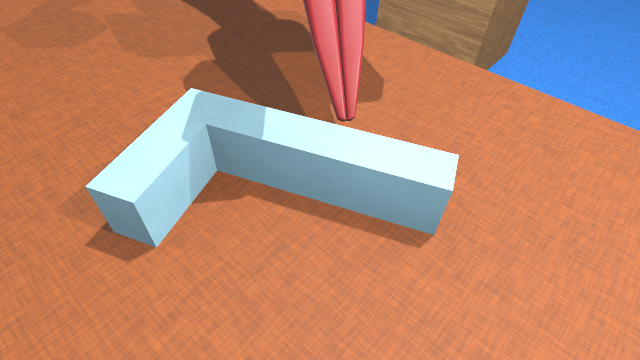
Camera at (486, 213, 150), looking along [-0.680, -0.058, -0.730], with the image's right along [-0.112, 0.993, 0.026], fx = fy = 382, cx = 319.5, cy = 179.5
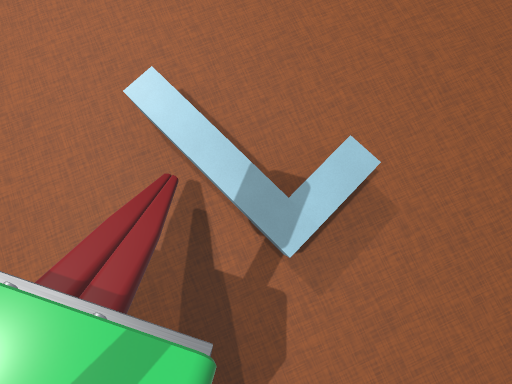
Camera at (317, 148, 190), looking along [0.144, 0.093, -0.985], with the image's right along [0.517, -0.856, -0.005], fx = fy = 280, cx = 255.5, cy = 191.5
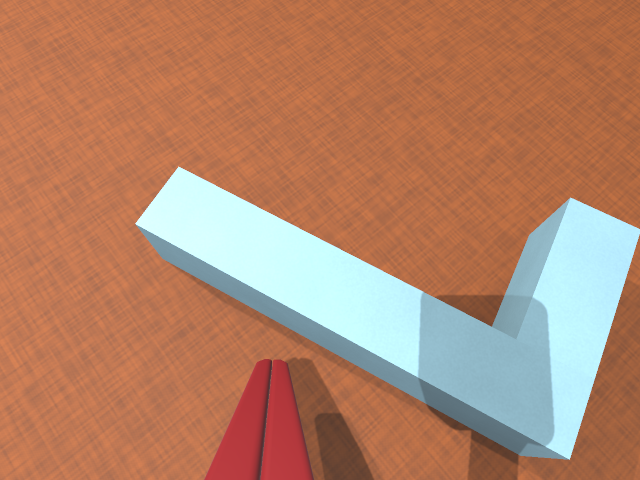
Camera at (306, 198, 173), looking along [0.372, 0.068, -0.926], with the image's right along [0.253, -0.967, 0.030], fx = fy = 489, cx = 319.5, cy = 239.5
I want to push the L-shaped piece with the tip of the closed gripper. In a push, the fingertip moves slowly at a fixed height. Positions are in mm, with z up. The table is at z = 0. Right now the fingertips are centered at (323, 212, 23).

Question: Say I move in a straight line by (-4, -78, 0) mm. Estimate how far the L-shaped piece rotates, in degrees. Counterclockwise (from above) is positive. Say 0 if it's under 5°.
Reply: 0

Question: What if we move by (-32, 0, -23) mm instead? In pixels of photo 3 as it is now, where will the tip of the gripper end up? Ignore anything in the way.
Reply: (247, 474)
